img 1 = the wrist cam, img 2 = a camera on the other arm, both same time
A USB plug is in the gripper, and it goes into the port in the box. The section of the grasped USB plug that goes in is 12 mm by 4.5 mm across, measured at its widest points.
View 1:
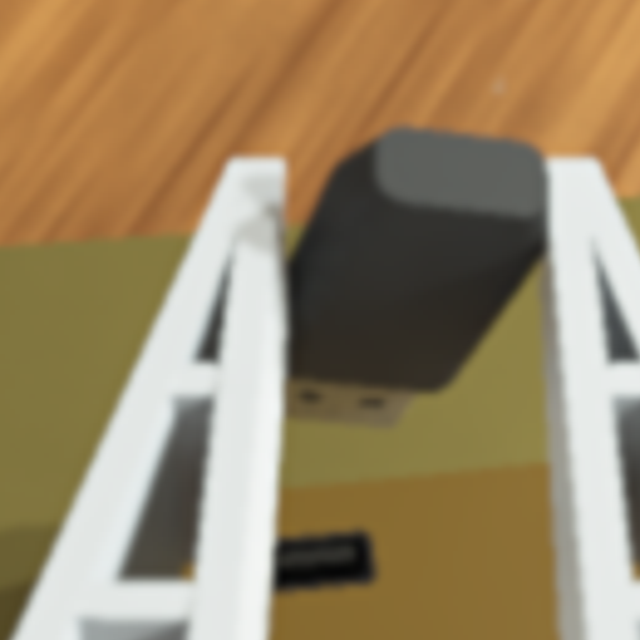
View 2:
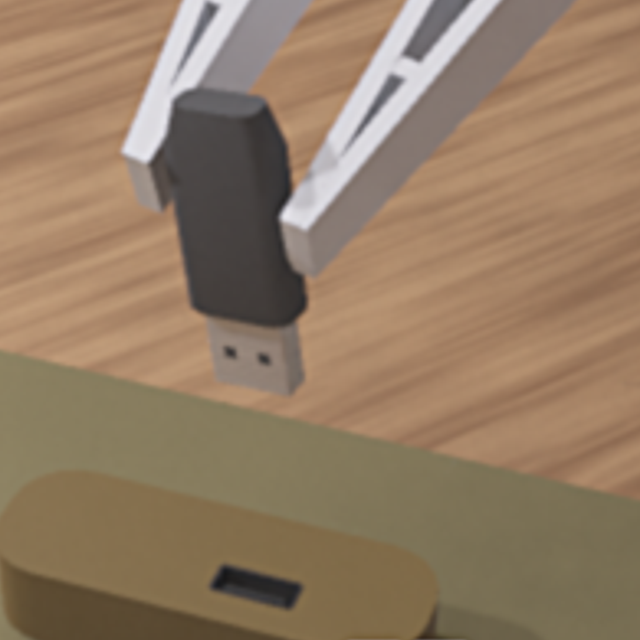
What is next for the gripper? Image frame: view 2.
Swing the USB plug's rear end 6° right and 6° to the near side, pivoting on its lower end. Roll it 8° counterclockwise, as seen from its rear end. Shift the USB plug 1 mm left and 1 mm to the far side. Then push it straight in.
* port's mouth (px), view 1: x=309, y=562
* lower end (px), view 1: x=326, y=399
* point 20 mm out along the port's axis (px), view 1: x=322, y=489
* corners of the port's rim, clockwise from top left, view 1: x=245, y=546, x=365, y=534, x=372, y=578, x=251, y=590
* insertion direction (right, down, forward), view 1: [-0.11, 0.60, 0.79]
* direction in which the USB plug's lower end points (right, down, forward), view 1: [-0.25, 0.56, 0.79]
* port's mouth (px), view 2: x=256, y=586
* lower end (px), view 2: x=260, y=381
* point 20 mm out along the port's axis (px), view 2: x=254, y=488
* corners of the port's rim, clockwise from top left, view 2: x=223, y=566, x=300, y=585, x=289, y=607, x=211, y=587
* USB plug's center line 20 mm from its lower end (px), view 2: x=241, y=257
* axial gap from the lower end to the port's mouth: 41 mm
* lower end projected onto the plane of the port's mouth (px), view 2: x=263, y=589
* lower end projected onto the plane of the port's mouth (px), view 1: x=297, y=562
